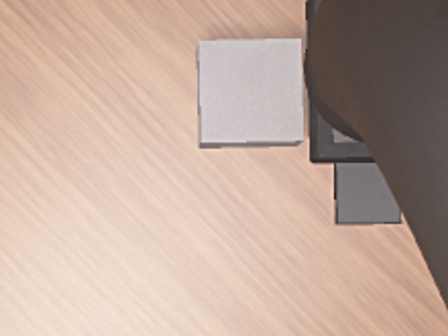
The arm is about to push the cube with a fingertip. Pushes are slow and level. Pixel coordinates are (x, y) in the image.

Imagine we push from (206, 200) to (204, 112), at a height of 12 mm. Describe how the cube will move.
It slides, and turns clockwise by about 40° (seen from above).
